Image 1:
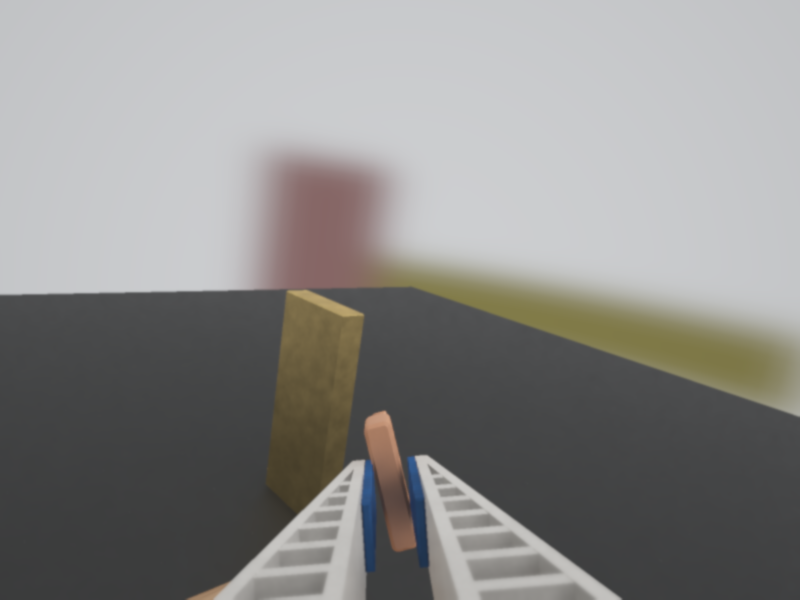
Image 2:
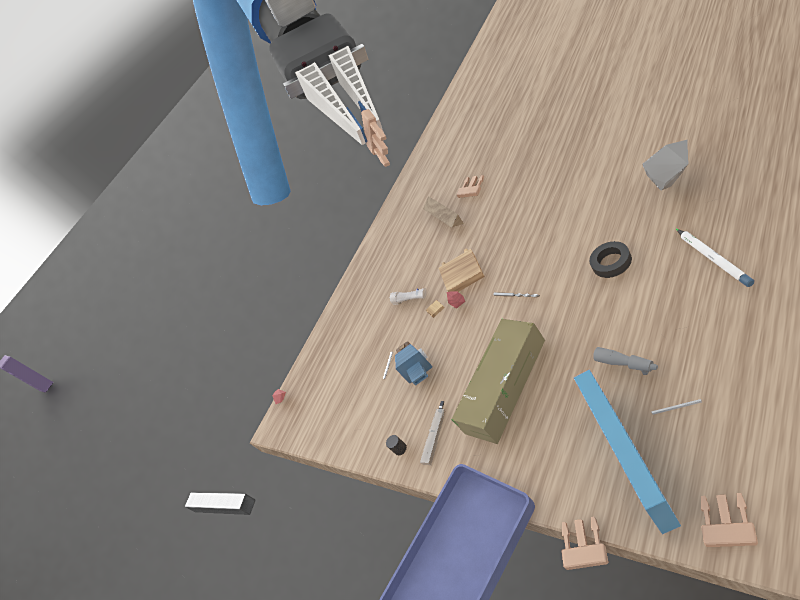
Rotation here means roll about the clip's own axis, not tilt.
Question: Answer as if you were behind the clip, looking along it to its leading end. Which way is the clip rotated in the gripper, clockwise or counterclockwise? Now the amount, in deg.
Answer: 10° counterclockwise
